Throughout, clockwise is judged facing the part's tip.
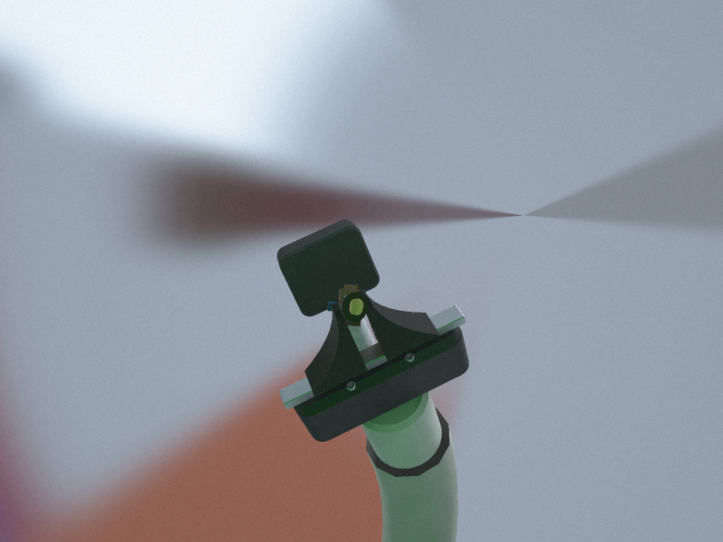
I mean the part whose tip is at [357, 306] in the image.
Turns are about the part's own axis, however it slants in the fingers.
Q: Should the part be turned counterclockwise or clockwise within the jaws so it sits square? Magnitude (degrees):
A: counterclockwise, 29 degrees
